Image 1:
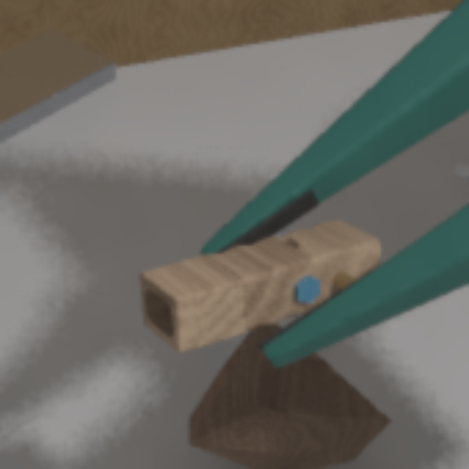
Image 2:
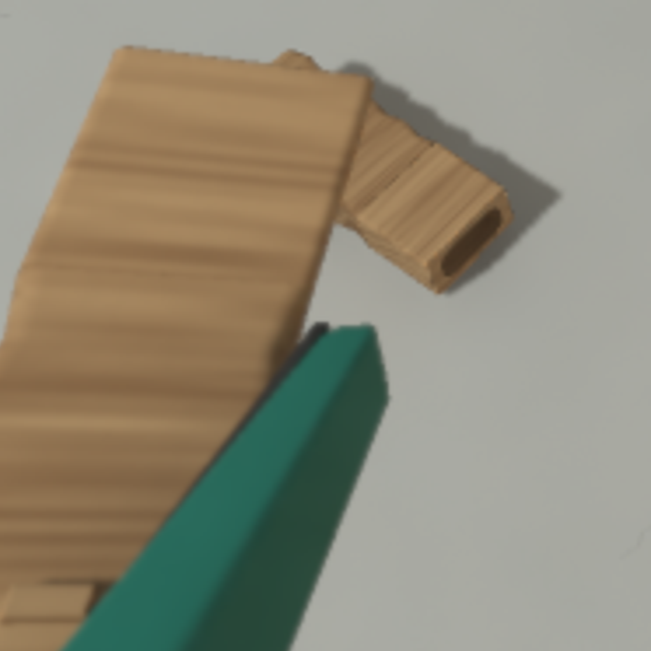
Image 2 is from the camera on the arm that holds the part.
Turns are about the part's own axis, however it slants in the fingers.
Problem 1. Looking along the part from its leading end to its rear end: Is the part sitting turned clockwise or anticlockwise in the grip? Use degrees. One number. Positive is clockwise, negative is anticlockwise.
-28.3
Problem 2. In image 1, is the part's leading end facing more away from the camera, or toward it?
Toward
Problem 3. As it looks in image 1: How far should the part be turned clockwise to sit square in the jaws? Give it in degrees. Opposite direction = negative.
+28.3
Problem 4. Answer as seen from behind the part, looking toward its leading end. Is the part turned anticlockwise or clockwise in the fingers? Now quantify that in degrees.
Clockwise, 28.3 degrees
